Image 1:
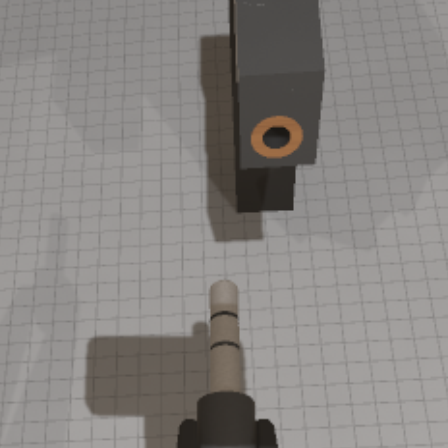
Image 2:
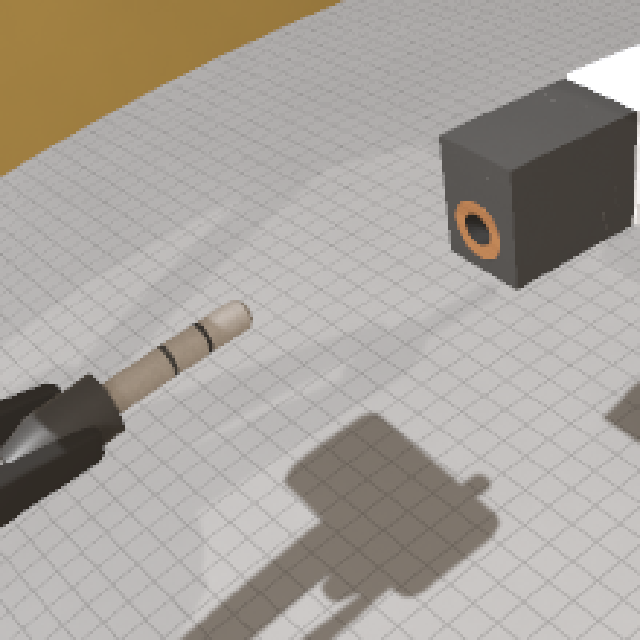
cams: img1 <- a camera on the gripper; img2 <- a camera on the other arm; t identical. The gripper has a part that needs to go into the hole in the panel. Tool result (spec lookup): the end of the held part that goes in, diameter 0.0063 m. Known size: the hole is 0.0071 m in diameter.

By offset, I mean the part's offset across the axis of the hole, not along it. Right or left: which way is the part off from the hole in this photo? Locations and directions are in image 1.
It's off to the left.
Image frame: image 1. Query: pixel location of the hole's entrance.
(276, 137)
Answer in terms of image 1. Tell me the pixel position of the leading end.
(223, 285)
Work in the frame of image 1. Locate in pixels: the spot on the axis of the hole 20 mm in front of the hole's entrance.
(280, 200)
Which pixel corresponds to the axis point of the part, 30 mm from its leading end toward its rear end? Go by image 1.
(225, 404)
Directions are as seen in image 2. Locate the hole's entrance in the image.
(477, 229)
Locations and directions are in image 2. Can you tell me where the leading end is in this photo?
(245, 311)
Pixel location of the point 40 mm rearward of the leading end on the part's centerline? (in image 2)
(58, 436)
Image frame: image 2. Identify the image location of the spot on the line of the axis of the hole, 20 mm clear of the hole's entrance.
(393, 277)
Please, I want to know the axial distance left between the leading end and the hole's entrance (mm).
43 mm
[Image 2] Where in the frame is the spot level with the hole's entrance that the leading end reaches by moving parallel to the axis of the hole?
(431, 204)
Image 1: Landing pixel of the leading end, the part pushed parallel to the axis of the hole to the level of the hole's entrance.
(221, 141)
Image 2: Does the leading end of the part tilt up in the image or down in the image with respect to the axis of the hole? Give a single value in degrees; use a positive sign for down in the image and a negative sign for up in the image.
0
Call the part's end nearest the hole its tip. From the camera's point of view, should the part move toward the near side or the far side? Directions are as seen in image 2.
Toward the near side.
